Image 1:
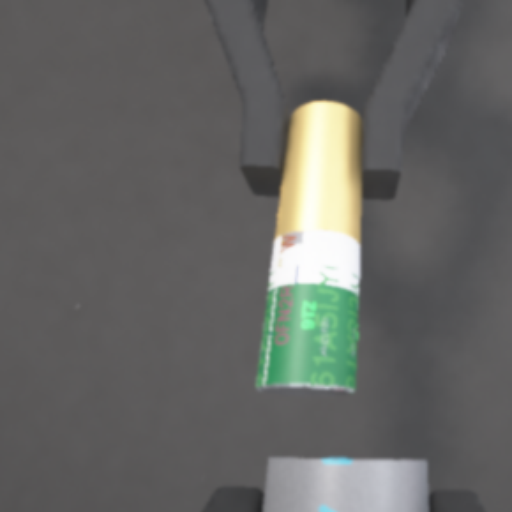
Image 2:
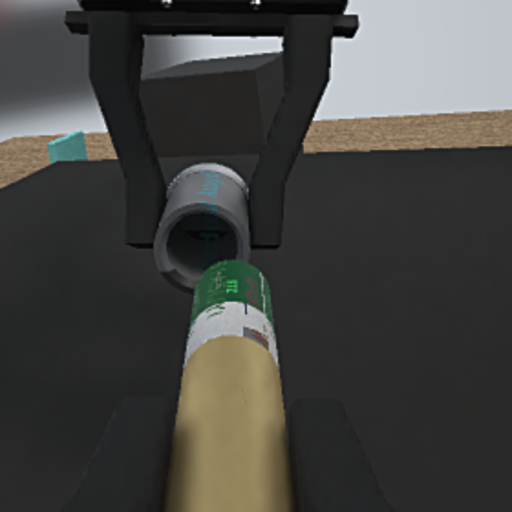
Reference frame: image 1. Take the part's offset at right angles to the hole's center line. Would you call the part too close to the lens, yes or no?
No
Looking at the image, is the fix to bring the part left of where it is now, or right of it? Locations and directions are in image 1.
The fix is to bring it right.
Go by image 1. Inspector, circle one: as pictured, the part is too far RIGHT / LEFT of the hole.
Left
